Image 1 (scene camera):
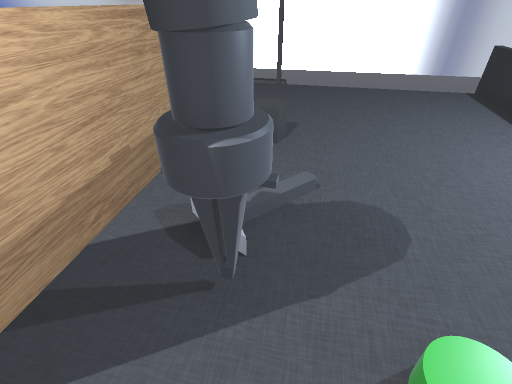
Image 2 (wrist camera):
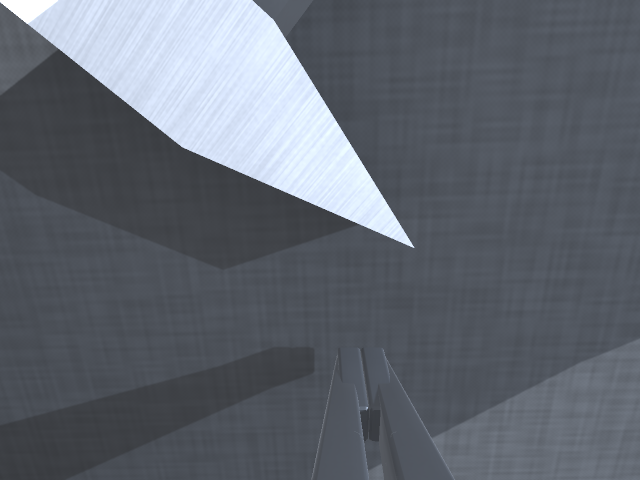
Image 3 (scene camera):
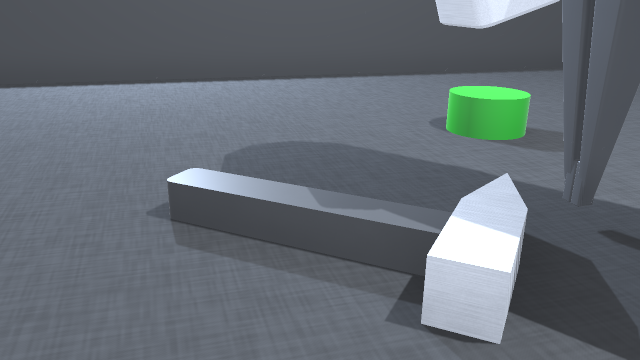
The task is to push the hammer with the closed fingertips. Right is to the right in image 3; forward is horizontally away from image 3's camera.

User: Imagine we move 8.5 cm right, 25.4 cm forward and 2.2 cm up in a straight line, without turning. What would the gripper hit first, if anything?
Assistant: Nothing
